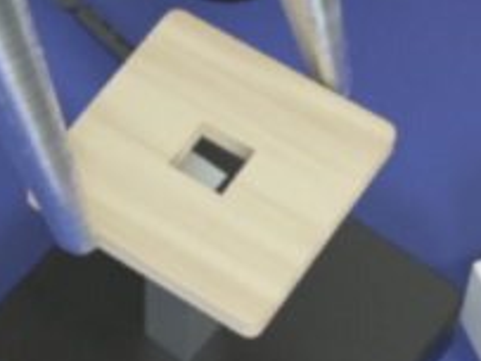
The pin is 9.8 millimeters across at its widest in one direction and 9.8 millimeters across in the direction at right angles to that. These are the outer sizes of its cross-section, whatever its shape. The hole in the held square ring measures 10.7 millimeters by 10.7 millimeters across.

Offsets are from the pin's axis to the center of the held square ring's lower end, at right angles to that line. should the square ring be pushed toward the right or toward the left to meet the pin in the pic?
toward the left
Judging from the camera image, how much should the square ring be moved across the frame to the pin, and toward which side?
4 mm toward the left
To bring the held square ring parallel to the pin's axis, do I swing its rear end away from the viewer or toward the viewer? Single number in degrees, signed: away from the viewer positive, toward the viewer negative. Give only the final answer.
0
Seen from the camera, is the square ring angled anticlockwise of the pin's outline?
Yes
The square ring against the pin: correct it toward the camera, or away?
toward the camera
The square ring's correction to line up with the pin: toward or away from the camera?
Toward
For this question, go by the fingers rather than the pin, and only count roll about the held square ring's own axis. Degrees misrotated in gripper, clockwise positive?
-18°
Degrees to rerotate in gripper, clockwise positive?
+18°
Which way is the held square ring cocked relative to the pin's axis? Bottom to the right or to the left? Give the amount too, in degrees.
0°
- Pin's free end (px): (186, 178)
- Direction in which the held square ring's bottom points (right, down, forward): [0.04, 0.64, 0.77]
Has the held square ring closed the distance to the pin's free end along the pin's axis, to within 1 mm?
Yes
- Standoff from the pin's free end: 0 mm
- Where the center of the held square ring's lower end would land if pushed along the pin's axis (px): (211, 173)
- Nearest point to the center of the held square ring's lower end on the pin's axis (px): (186, 177)
